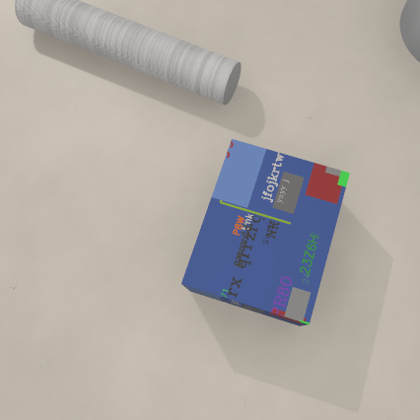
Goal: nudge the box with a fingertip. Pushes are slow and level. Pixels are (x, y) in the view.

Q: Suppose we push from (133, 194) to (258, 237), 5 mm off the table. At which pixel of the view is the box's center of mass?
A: (266, 234)

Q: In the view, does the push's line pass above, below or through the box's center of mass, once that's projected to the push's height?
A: Through it

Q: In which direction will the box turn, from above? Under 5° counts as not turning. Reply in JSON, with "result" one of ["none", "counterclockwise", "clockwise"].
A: {"result": "none"}
